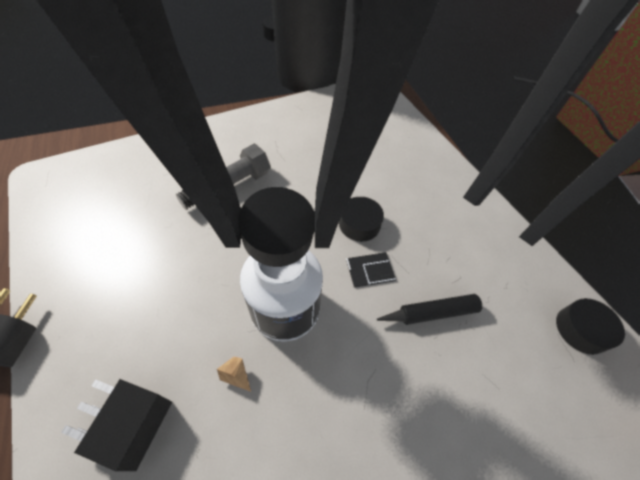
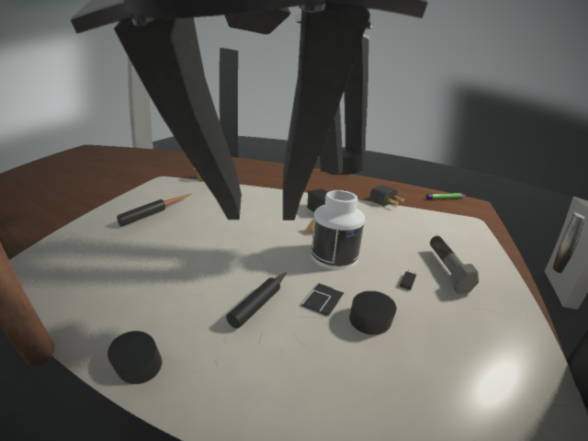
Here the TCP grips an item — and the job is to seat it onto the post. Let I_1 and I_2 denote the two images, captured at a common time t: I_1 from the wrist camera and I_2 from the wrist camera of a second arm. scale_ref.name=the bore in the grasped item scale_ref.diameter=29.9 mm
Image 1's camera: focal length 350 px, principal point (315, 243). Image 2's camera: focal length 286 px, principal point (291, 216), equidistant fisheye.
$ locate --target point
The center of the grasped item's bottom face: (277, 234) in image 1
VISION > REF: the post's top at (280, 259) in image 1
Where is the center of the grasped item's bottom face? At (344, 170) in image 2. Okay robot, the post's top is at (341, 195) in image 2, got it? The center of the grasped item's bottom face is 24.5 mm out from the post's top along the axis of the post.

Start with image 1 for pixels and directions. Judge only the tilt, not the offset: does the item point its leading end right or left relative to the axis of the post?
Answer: left

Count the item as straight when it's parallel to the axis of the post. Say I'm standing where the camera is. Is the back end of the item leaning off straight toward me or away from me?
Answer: Toward

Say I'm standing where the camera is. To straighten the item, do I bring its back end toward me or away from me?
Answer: Away
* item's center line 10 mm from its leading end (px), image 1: (277, 224)
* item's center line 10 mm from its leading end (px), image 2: (343, 159)
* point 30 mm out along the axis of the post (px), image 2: (345, 164)
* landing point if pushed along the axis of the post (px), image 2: (341, 195)
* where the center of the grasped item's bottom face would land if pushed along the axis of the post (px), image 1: (280, 259)
